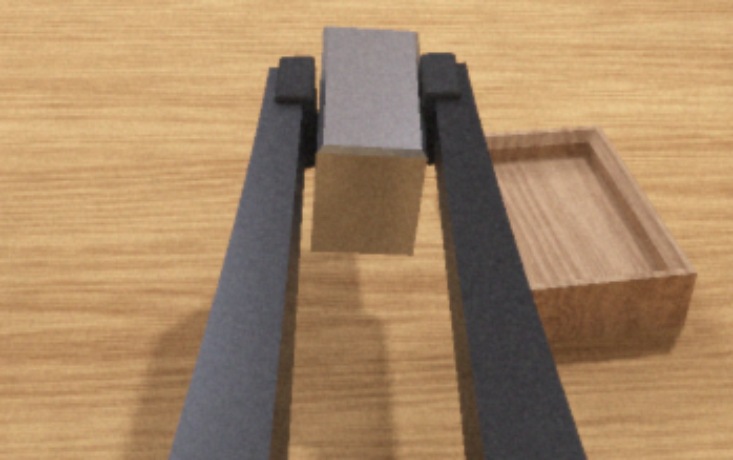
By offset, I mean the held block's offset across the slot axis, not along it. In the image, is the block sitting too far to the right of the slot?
No
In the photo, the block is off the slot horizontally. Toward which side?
The left side
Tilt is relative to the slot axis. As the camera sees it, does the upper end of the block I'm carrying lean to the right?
Yes
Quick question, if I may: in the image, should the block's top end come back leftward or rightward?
It should come back 2.5° leftward.
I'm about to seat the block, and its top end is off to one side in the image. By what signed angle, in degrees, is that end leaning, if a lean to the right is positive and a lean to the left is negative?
2.5°
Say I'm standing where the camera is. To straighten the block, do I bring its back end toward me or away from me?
Away
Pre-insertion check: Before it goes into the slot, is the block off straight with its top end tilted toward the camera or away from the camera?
Its top end is tilted 7.3° toward the camera.
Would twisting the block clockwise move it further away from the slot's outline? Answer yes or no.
Yes
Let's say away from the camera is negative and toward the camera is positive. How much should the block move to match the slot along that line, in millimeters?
-14.0 mm
